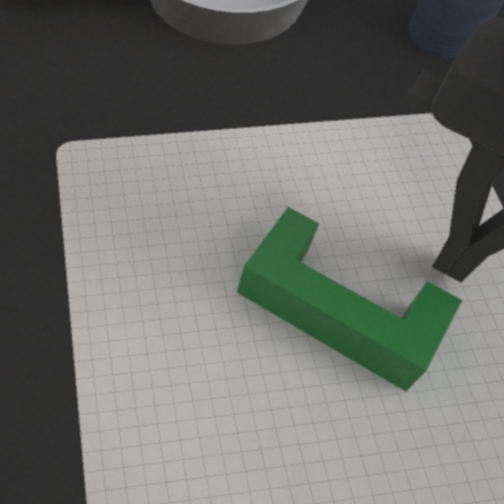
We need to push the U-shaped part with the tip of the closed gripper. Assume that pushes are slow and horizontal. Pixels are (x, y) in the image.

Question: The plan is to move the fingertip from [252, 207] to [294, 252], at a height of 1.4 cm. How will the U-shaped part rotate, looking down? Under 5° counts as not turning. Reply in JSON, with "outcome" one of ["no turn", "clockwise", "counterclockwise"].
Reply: {"outcome": "no turn"}
